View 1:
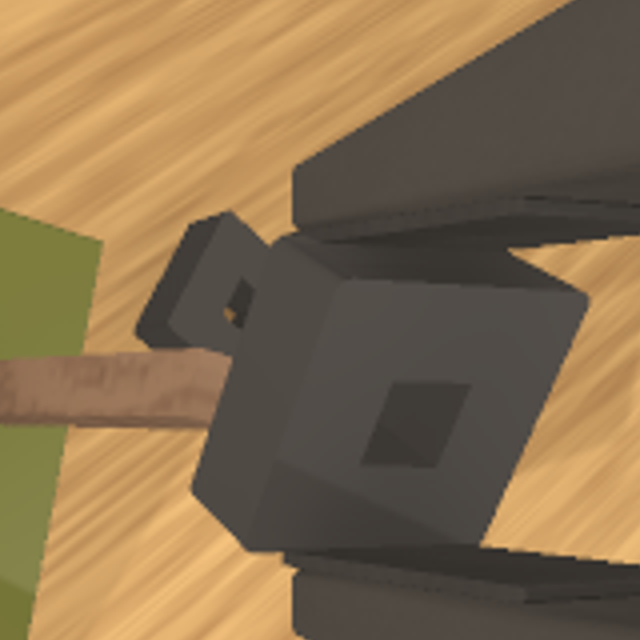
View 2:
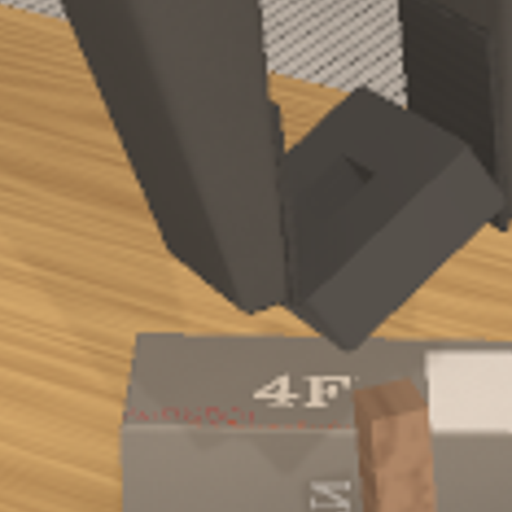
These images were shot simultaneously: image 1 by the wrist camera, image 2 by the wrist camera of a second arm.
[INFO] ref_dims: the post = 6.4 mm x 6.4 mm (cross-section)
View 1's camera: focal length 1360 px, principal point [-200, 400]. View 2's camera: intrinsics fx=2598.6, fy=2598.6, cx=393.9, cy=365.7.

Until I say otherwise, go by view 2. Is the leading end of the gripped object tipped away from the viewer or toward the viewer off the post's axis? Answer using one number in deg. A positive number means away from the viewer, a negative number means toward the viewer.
9
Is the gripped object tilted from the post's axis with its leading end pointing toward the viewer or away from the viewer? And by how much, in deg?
away, 9 degrees
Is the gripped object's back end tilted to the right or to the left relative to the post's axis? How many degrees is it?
left, 27 degrees
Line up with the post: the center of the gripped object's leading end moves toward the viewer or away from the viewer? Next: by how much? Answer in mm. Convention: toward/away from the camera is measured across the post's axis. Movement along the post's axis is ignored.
toward, 2.6 mm
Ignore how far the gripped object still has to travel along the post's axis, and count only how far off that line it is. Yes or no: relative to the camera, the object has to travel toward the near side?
Yes
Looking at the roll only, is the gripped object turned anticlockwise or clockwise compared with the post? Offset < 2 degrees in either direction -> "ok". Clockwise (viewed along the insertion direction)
anticlockwise
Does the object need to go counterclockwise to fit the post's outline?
No
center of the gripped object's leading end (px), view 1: [347, 374]
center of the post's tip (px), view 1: [222, 390]
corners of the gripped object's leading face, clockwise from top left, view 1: [271, 233], [514, 250], [411, 495], [184, 494]
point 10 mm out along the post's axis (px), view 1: [301, 389]
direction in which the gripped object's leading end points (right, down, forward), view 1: [-0.26, -0.47, 0.85]
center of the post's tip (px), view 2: [390, 399]
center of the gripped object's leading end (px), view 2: [376, 243]
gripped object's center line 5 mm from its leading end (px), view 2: [351, 210]
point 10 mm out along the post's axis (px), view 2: [383, 318]
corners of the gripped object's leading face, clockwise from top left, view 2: [248, 282], [400, 138], [511, 201], [350, 357]
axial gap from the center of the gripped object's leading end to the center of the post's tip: 17.4 mm
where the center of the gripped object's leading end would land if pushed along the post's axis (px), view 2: [387, 386]
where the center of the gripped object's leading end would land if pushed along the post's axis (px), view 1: [202, 378]
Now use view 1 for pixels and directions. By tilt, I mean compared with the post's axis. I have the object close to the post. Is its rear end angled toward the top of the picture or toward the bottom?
Bottom
